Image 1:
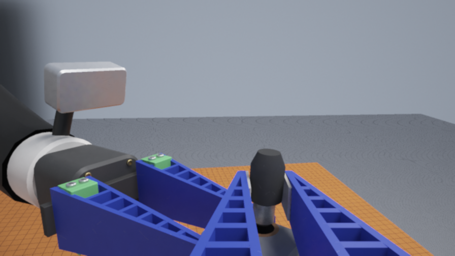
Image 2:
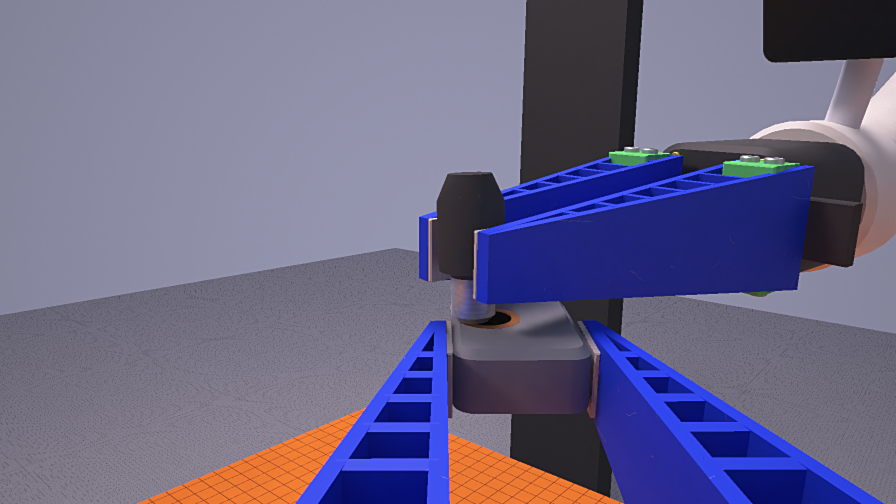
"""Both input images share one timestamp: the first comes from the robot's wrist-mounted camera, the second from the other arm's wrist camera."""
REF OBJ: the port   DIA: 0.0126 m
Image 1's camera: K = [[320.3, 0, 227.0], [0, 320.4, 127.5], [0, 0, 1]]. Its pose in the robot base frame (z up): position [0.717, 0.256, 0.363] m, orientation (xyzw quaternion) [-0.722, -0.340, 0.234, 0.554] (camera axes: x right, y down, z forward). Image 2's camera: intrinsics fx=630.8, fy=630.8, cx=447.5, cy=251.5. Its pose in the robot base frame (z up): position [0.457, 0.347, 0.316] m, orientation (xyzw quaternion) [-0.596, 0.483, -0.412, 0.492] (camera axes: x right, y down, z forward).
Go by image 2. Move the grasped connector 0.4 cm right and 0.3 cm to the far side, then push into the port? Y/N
No. Swing the grasped connector's back end 2 degrees right and 2 degrees to the near side, pivoting on its tip. Then make that move, and slide it straight in.
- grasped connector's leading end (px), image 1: (262, 222)
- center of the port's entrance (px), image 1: (262, 227)
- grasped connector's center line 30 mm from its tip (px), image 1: (267, 169)
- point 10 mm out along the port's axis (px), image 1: (262, 209)
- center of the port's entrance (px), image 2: (488, 317)
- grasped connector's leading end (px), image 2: (473, 319)
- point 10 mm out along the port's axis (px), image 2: (489, 282)
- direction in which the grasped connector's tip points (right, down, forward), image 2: [0.03, 0.98, 0.19]
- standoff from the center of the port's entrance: 0.0 cm
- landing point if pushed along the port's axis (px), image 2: (473, 320)
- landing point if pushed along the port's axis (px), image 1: (262, 222)
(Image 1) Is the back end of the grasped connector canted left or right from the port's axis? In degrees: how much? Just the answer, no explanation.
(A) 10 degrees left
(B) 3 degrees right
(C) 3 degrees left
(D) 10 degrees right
B
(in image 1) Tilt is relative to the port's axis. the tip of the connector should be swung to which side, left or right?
right
